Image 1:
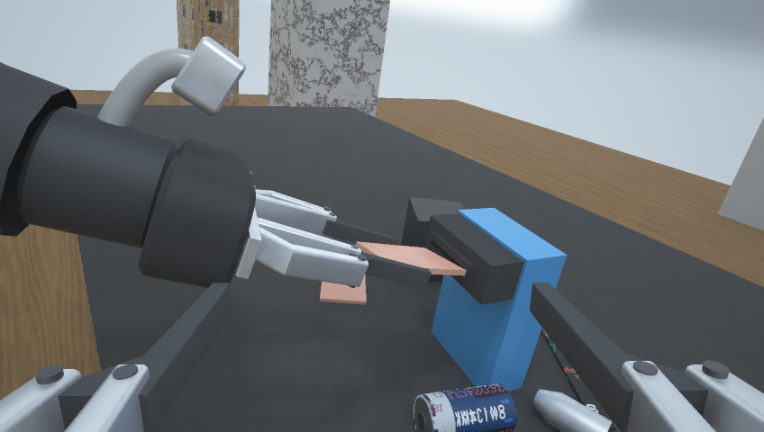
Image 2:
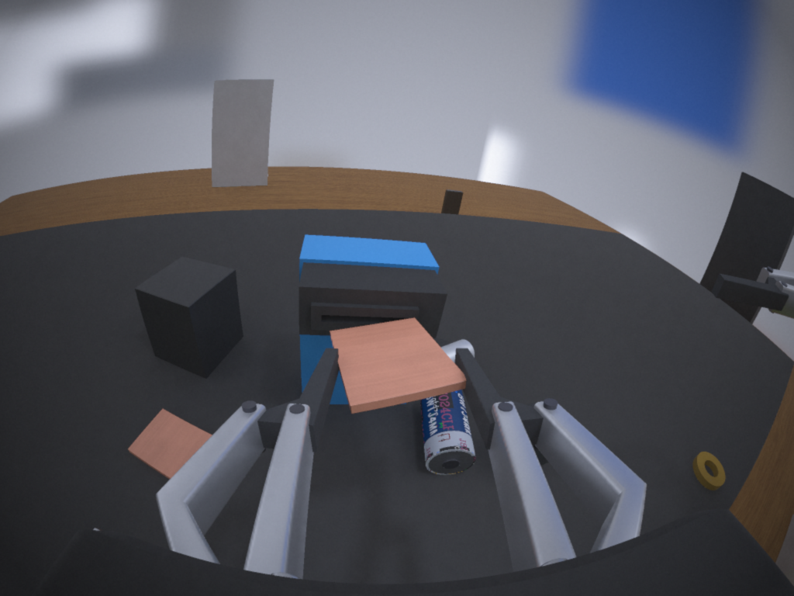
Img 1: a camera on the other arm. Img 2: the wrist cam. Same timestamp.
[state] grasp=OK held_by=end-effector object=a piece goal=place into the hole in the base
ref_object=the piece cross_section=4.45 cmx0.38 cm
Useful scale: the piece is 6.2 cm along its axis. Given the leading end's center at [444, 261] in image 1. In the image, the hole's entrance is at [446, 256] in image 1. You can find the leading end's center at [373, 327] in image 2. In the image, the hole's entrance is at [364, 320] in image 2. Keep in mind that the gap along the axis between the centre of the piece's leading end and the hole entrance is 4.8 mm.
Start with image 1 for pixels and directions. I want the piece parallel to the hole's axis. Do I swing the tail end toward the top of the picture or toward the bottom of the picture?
down
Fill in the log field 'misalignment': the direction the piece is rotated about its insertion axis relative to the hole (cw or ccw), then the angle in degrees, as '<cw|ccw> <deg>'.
ccw 8
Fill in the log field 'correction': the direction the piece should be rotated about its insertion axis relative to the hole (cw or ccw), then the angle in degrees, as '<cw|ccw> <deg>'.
cw 8
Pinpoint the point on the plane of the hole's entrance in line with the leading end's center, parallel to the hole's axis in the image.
[449, 260]
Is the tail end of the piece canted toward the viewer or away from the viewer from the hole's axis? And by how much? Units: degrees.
12° toward
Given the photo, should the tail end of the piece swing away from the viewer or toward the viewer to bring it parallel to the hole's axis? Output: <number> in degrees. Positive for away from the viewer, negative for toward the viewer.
12
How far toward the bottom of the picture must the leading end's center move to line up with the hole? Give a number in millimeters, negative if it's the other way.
-3.2
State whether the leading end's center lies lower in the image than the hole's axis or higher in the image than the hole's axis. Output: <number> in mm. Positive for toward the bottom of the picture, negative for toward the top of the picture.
3.2
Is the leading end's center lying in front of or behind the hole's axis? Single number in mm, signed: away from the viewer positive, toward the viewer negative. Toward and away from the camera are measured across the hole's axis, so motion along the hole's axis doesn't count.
-2.9
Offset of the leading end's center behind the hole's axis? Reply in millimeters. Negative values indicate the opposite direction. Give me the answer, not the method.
-2.9
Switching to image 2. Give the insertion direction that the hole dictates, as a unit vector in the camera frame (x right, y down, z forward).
[-0.15, -0.53, 0.83]
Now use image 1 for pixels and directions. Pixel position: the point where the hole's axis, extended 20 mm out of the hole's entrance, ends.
[423, 258]
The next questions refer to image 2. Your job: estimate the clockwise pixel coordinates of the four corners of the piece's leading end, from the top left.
[329, 330], [414, 317], [414, 324], [330, 337]
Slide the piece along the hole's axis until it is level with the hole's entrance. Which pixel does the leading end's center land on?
[372, 322]
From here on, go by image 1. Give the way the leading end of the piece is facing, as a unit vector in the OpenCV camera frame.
[0.79, 0.11, 0.60]
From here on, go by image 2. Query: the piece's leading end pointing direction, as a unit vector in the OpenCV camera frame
[-0.28, -0.32, 0.90]
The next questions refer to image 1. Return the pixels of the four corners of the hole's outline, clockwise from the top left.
[431, 239], [465, 269], [463, 275], [430, 244]
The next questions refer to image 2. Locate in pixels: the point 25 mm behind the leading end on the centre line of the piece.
[385, 350]
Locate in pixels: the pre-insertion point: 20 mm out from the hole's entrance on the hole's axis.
[368, 344]
